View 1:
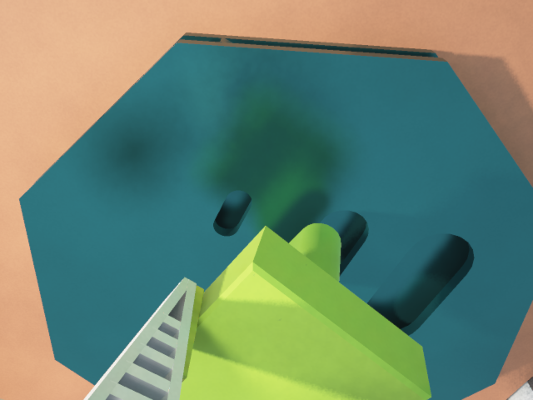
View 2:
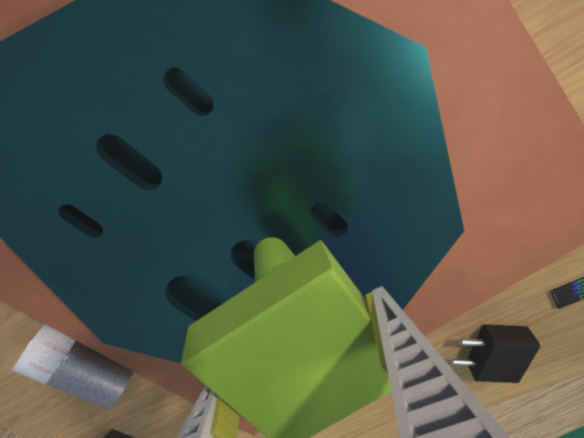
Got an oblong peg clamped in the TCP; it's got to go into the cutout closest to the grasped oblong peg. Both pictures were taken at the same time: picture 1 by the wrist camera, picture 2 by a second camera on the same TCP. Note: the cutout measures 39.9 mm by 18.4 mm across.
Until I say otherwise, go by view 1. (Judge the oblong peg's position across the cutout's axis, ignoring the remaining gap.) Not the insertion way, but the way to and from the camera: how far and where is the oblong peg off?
6.9 mm too close to the camera
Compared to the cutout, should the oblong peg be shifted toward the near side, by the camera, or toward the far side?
Toward the far side, 6.9 mm.
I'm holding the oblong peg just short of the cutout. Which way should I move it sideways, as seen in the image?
Right.
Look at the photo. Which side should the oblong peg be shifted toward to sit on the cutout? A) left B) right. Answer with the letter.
B
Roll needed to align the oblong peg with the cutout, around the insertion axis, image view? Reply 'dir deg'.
ccw 11
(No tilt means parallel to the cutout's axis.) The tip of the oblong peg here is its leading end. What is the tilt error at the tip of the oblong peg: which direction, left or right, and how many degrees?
Right, 8°
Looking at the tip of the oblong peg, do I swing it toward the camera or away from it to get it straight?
Toward
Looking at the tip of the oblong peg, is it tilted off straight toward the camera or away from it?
Away
